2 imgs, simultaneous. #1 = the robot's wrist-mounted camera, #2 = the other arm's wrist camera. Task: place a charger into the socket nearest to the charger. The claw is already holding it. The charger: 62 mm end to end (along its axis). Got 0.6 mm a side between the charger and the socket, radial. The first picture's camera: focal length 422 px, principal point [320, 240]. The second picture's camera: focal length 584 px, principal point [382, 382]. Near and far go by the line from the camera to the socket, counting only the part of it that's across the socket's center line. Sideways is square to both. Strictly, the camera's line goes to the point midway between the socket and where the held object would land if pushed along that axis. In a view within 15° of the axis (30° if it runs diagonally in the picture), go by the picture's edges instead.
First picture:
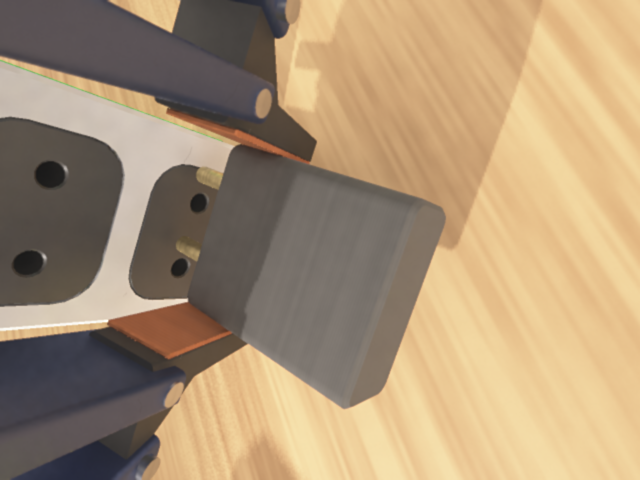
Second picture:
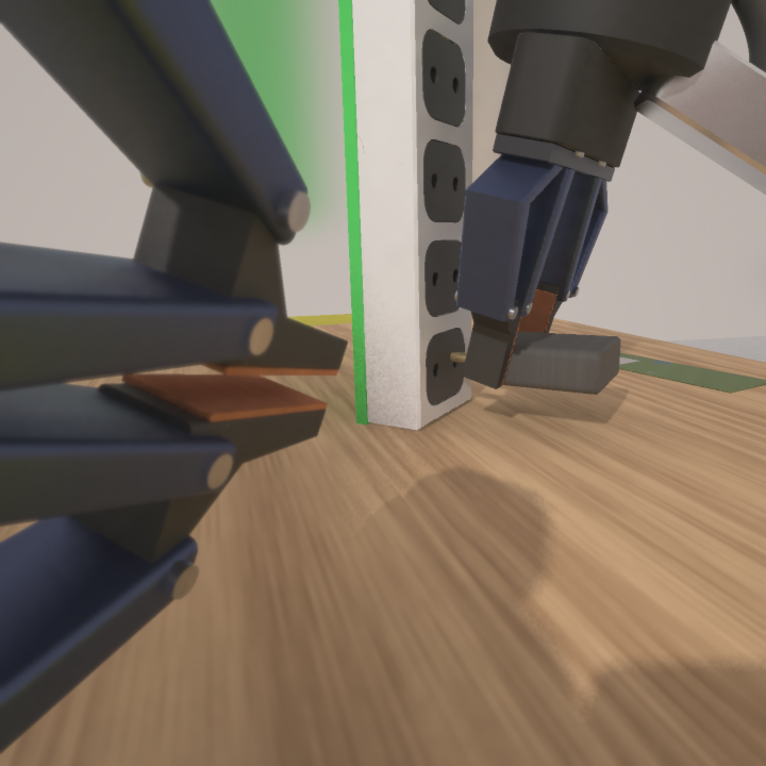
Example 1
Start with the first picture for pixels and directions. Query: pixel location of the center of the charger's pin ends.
[192, 208]
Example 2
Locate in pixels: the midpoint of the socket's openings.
[190, 235]
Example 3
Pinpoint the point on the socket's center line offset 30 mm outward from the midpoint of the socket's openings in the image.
[265, 276]
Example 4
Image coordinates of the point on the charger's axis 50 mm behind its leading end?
[344, 281]
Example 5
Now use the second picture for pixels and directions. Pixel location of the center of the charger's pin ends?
[461, 352]
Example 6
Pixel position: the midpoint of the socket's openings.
[446, 365]
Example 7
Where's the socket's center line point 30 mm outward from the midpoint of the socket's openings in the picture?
[513, 372]
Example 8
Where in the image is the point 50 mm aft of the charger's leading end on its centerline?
[577, 361]
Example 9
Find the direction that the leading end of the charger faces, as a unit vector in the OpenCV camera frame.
[-0.85, -0.10, 0.52]
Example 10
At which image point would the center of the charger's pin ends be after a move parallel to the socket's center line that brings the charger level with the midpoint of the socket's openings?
[454, 352]
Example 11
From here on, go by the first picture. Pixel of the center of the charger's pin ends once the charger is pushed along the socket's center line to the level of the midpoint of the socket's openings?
[185, 205]
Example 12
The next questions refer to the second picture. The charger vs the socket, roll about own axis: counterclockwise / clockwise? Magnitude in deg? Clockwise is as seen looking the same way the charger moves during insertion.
0.0°
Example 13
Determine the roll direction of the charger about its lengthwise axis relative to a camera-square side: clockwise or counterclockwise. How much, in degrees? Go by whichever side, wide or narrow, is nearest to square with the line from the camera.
counterclockwise, 11.8°
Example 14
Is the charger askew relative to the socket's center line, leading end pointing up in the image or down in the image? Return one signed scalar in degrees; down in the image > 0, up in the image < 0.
0.3
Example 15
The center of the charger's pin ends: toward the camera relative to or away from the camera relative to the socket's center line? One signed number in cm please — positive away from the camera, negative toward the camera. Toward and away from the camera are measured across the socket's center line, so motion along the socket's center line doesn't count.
0.7
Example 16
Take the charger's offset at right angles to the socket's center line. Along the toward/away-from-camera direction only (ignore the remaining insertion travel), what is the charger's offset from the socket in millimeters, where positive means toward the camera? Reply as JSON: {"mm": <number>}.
{"mm": -7}
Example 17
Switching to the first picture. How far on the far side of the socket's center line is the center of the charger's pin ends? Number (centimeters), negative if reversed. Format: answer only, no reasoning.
-0.6
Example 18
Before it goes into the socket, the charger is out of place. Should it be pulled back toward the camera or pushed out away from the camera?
Pushed out
